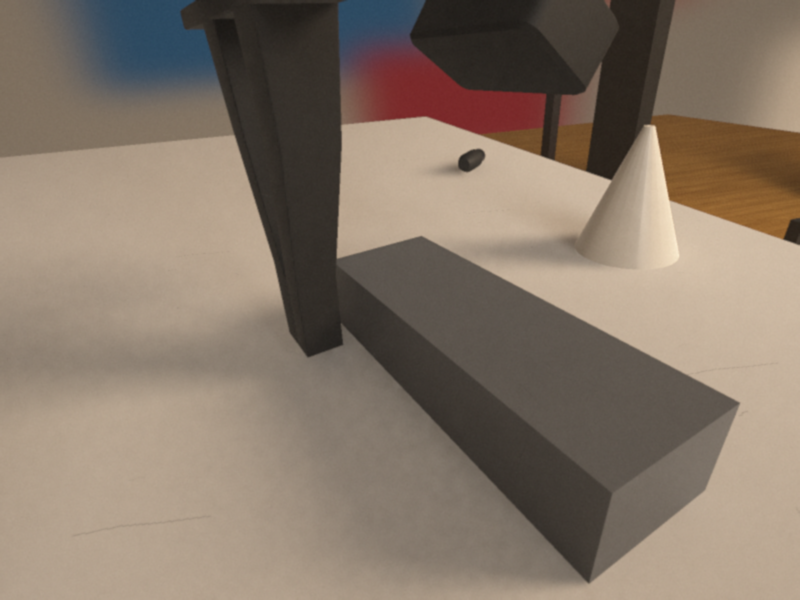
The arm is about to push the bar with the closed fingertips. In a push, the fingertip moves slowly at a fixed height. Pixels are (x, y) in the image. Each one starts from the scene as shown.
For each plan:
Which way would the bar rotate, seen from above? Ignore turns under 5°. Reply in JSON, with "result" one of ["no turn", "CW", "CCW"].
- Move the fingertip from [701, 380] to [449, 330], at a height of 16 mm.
{"result": "no turn"}
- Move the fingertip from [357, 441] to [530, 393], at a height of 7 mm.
{"result": "CCW"}
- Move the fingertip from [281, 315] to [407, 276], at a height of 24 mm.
{"result": "CW"}
